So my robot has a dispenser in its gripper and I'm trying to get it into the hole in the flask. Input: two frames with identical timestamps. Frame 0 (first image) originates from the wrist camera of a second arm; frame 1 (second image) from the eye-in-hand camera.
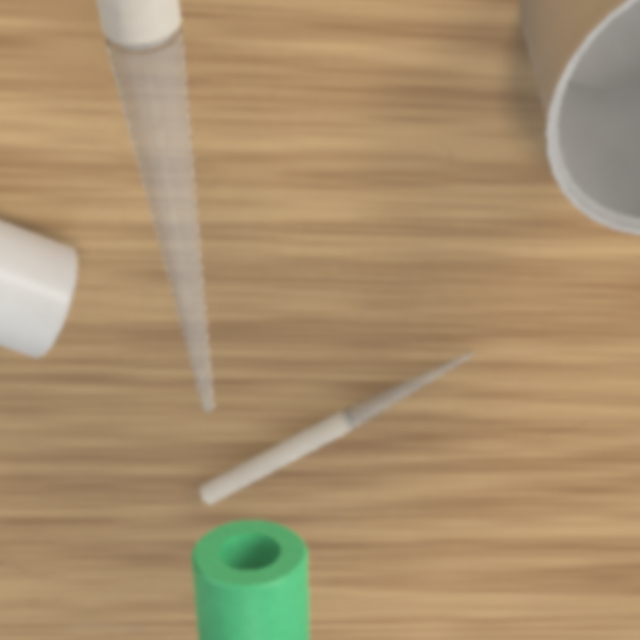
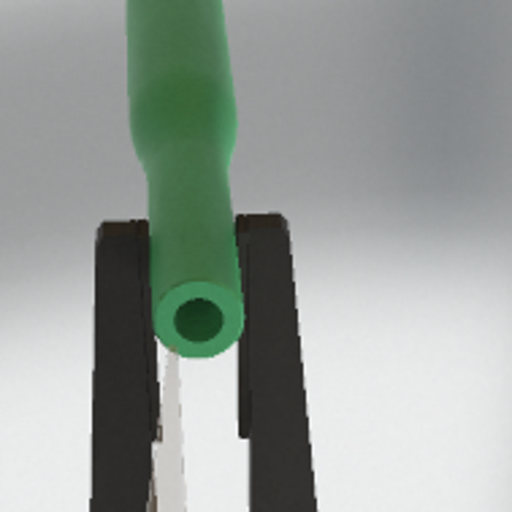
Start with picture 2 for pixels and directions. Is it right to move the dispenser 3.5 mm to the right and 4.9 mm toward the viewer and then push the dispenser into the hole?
No. That move goes the wrong way. Tilt the dispenser's back end 4° to the right and 11° toward the viewer, pivoting on its tip. Move the dispenser 3.5 mm to the right and 4.9 mm away from the viewer. Then slide it straight in.
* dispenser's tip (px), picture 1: (208, 407)
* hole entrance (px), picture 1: (249, 551)
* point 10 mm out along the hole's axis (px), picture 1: (245, 469)
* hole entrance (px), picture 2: (198, 320)
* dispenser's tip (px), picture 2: (173, 349)
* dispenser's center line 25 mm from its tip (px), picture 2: (167, 504)
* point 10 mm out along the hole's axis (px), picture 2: (201, 362)
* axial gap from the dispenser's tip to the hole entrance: 14.4 mm
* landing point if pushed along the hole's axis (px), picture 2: (169, 288)
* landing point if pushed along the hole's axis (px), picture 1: (216, 525)
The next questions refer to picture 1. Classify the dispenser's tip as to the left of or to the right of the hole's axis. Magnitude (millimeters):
left, 3.3 mm
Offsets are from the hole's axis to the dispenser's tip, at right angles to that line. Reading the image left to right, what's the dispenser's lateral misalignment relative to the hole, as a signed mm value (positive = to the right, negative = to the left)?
-3.3 mm
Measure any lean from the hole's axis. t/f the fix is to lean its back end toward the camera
false
